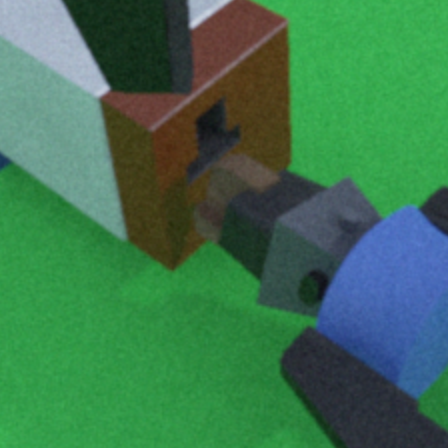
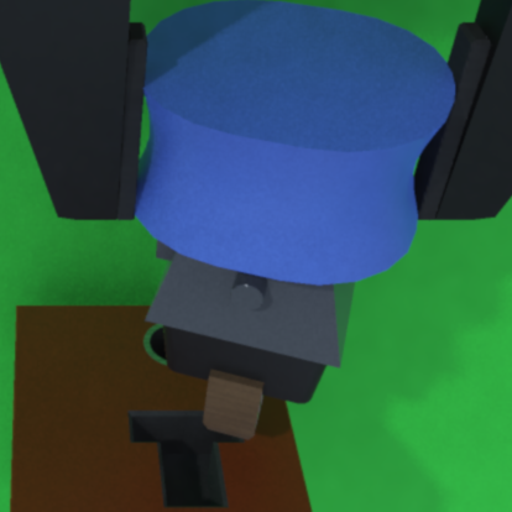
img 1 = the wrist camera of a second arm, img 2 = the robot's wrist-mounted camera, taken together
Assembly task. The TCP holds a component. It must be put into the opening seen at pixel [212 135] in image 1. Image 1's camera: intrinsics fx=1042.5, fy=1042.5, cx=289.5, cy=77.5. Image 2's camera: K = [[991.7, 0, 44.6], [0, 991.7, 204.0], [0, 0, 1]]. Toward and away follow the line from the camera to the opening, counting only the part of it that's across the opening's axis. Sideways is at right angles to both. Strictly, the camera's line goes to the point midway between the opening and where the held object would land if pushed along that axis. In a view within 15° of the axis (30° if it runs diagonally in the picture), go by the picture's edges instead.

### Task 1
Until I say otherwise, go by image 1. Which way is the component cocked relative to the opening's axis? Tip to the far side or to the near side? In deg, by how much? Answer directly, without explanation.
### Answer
1° to the near side
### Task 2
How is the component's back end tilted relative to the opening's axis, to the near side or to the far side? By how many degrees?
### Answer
1° to the far side
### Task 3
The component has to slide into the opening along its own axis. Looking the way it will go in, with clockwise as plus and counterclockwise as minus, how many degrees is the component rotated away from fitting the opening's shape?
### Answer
+20°
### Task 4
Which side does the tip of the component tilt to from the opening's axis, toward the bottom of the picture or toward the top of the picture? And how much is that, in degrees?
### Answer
0°
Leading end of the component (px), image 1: [217, 183]
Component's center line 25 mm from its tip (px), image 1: [299, 235]
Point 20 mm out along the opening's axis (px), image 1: [275, 174]
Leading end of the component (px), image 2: [236, 402]
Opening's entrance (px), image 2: [189, 456]
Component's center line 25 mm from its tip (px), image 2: [254, 294]
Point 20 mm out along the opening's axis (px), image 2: [201, 378]
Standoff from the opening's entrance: 8.1 mm
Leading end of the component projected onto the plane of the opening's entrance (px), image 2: [230, 433]
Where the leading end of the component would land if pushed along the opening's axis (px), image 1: [192, 167]
